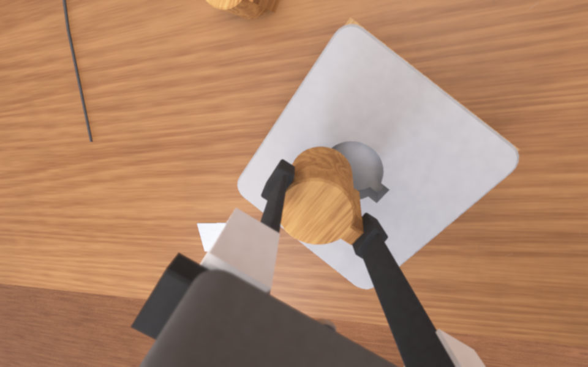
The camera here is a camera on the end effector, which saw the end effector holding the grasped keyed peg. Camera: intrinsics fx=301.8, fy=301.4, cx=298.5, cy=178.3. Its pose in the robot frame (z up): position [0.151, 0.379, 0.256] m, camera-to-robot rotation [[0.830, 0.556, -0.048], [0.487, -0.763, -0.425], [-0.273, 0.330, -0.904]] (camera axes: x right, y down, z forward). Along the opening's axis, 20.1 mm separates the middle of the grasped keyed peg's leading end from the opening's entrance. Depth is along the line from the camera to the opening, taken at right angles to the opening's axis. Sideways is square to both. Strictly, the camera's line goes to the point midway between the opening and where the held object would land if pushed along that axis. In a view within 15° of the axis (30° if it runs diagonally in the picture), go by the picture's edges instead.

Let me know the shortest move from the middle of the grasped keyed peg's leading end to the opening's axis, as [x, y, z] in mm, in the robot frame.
[16.4, 6.7, 0.0]
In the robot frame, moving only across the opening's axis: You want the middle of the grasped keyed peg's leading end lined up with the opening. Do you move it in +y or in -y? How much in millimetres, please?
7 mm +y
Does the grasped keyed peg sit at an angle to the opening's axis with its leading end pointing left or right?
Left
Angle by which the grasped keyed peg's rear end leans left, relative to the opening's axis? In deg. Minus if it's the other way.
-10
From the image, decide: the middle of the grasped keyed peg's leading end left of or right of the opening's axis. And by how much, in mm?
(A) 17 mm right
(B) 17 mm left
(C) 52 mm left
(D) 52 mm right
B
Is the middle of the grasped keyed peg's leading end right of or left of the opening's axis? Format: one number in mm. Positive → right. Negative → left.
-17
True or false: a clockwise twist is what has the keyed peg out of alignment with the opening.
False
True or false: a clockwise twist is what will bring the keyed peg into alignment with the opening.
True
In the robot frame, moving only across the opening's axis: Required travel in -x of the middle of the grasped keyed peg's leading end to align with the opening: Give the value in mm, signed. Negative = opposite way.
-16
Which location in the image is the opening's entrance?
(351, 171)
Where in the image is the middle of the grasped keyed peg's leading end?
(321, 175)
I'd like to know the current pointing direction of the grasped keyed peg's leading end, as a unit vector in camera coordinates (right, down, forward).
[0.13, -0.43, 0.89]
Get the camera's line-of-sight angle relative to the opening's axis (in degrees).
19
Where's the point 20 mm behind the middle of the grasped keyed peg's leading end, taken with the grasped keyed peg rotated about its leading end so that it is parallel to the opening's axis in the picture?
(314, 185)
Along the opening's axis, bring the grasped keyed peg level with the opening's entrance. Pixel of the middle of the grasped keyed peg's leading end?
(326, 166)
